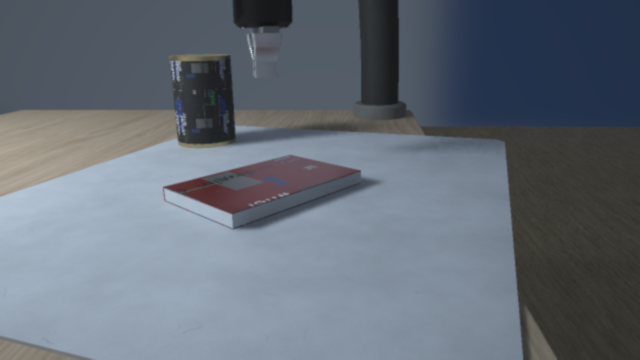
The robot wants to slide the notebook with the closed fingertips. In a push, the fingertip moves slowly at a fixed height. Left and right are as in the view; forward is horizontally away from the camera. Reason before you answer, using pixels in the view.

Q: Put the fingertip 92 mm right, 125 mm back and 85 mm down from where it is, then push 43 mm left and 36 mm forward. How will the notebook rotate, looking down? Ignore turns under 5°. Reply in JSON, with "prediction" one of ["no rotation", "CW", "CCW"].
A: Center of mass: [266, 185]
Path: [362, 189] to [312, 177]
Looking along the push, its line passes 41 mm right of the center of mass.
Pushing on the right turns it counterclockwise.
Answer: {"prediction": "CCW"}
